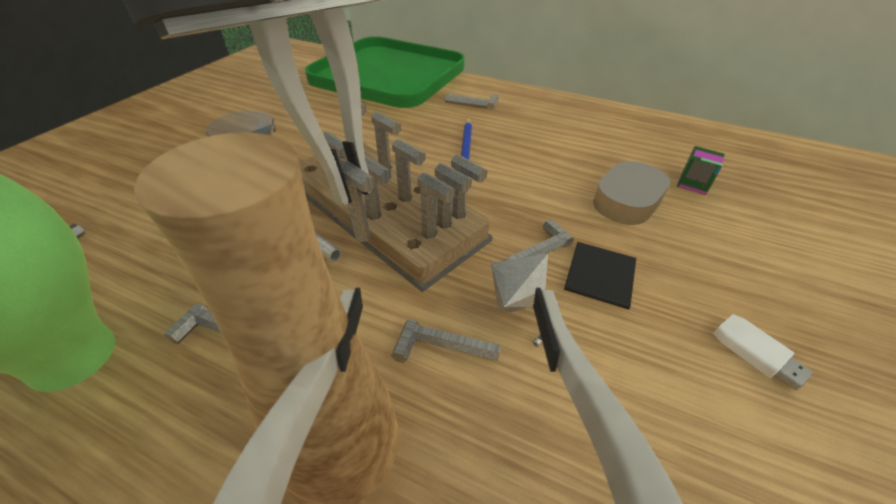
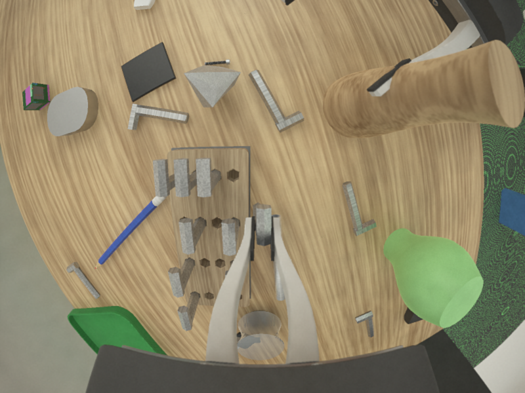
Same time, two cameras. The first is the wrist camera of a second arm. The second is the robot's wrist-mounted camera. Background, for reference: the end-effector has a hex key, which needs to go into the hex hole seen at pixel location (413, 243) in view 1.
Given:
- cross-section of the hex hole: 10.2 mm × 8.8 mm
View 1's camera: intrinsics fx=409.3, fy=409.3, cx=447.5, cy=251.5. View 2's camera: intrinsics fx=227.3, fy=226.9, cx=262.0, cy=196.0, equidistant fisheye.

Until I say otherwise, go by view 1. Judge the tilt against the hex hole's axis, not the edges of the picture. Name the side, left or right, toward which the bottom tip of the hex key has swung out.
right
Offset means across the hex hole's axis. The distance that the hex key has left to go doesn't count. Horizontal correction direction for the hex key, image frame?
right
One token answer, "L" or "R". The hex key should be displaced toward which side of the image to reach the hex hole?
R
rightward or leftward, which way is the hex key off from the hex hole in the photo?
leftward
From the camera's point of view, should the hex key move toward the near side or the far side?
Toward the near side.
